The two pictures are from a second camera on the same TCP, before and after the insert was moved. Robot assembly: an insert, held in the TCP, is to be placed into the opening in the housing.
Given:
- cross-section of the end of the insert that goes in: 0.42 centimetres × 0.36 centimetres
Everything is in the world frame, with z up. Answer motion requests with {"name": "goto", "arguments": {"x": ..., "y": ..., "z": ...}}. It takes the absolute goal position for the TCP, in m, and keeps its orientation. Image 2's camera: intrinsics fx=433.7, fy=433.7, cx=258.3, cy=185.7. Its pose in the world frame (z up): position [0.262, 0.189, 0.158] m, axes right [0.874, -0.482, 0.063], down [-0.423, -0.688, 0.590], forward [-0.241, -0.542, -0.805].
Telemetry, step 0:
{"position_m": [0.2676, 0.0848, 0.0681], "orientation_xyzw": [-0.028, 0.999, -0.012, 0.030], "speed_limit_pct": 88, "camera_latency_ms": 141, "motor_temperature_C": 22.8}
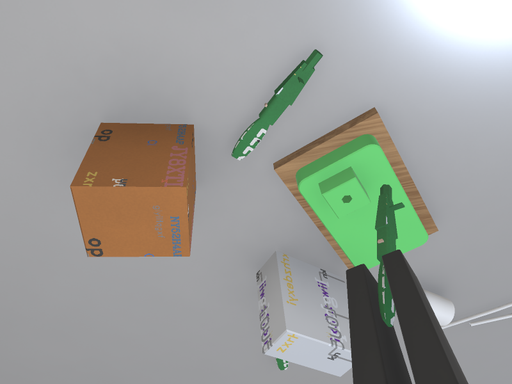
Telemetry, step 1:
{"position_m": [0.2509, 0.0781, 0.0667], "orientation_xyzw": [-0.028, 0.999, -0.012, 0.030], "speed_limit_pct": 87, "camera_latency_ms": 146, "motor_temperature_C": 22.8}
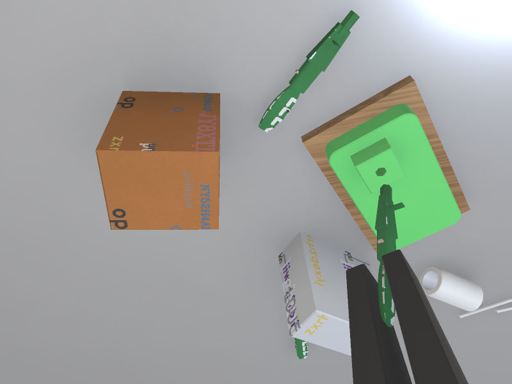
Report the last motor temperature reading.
22.8 C
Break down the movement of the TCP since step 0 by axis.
[-0.0167, -0.0067, -0.0014]
